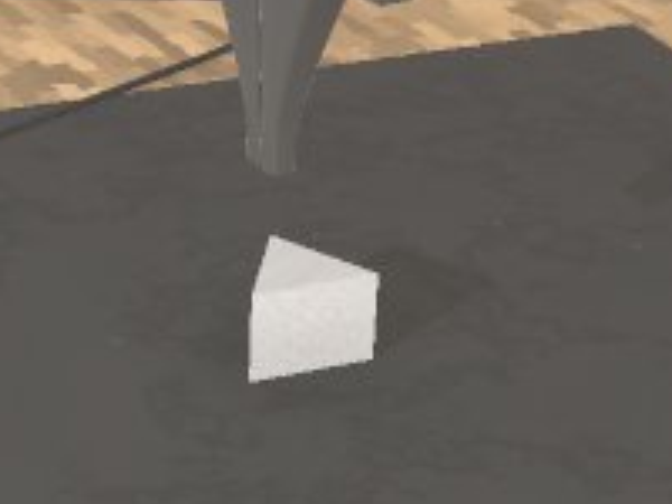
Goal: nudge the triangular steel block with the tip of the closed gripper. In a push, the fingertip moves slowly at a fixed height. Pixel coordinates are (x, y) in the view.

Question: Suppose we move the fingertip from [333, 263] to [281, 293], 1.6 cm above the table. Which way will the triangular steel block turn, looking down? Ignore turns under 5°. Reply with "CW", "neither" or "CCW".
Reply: CCW
